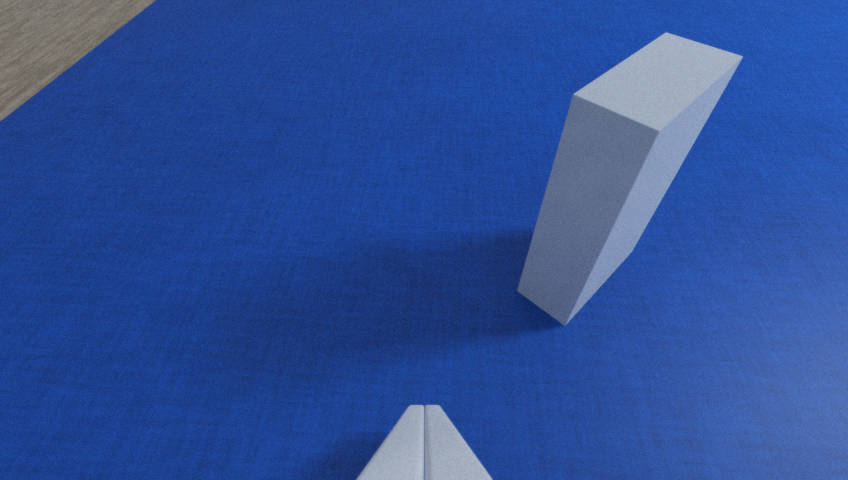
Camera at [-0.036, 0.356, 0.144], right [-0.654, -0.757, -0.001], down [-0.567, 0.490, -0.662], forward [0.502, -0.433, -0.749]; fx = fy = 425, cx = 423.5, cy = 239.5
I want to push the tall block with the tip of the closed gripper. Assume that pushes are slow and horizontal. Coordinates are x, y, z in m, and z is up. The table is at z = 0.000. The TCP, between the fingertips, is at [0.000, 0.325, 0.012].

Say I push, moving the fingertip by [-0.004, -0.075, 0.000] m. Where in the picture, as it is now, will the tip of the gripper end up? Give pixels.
[581, 288]

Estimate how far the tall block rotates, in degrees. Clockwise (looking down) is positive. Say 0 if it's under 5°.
-13
